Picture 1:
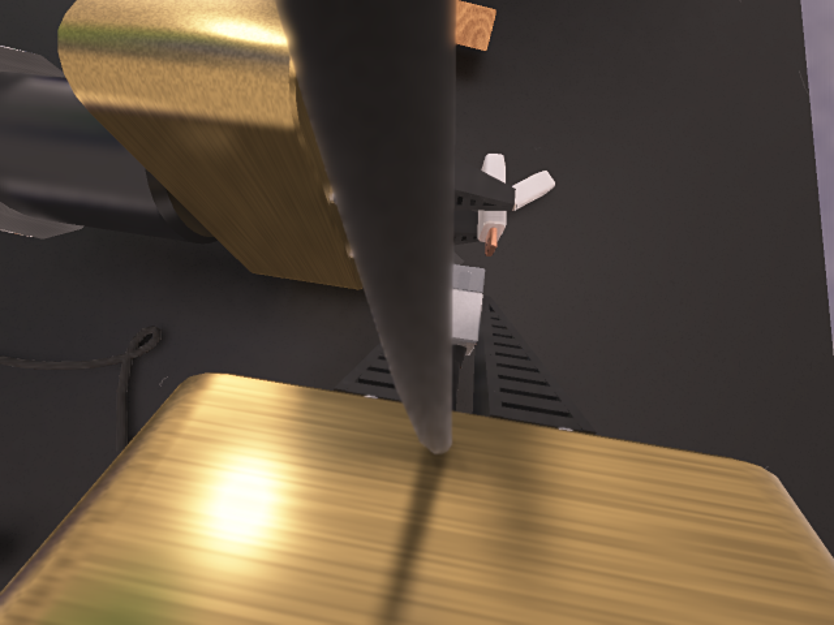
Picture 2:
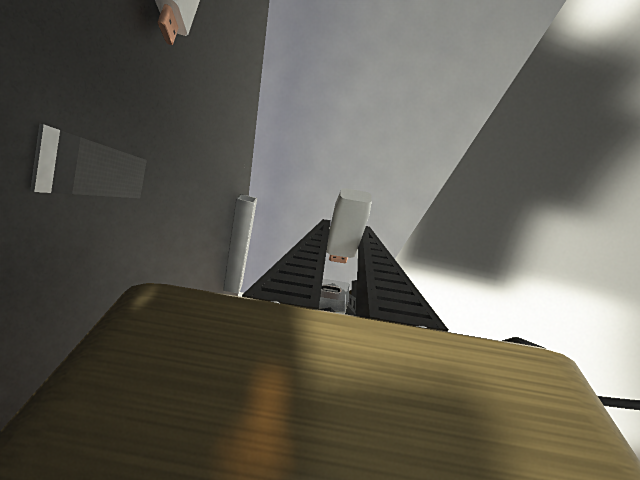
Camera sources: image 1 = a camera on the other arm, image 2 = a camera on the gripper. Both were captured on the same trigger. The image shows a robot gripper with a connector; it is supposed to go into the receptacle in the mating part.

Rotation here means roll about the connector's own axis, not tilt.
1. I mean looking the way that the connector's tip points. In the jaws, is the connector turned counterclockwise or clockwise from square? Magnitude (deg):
Counterclockwise, 1.9 degrees
